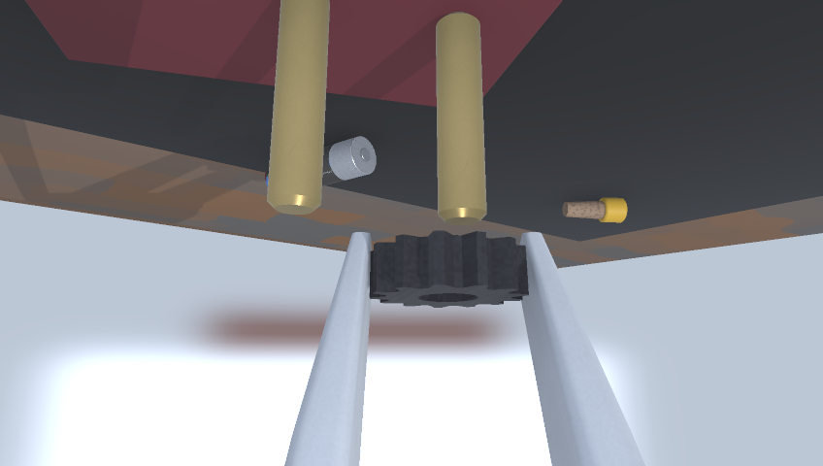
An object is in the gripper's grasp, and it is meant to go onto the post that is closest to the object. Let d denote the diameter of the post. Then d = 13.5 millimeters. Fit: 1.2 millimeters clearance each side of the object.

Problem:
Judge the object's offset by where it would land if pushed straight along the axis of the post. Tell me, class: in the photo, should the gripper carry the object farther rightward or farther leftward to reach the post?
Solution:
It should carry it farther rightward.
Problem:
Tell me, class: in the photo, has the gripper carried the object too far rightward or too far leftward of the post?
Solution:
It has carried it too far leftward.
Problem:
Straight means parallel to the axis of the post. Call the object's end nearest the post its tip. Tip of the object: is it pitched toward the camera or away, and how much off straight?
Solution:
Away, 2.6°
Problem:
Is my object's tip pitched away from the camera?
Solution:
Yes.
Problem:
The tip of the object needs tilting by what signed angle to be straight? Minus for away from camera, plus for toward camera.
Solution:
+2.6°
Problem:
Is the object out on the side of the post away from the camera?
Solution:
No
